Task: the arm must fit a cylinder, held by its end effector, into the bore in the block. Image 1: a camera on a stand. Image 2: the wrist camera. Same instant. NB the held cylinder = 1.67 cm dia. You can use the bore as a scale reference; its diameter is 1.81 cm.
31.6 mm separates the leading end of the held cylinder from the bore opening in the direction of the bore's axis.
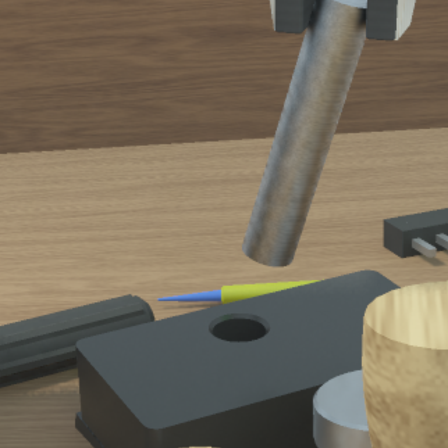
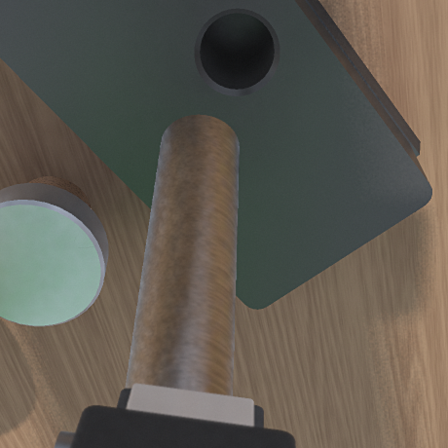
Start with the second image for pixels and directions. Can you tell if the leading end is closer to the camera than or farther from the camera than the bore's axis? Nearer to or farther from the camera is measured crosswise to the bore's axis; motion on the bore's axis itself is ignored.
farther
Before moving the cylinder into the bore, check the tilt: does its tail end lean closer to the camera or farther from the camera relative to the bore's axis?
farther
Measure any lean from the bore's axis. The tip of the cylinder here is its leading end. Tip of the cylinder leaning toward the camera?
Yes
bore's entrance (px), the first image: (239, 327)
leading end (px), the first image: (267, 253)
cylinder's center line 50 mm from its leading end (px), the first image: (313, 107)
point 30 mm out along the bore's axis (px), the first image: (238, 245)
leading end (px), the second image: (200, 147)
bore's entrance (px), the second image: (237, 53)
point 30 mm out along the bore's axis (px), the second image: (235, 95)
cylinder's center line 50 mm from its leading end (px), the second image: (183, 338)
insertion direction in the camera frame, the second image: [0.05, -0.57, 0.82]
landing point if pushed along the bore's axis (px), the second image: (207, 97)
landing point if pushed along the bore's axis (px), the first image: (266, 340)
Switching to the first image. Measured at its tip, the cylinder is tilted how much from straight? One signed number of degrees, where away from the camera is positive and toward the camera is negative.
+4°
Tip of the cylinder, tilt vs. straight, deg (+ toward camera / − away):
-4°
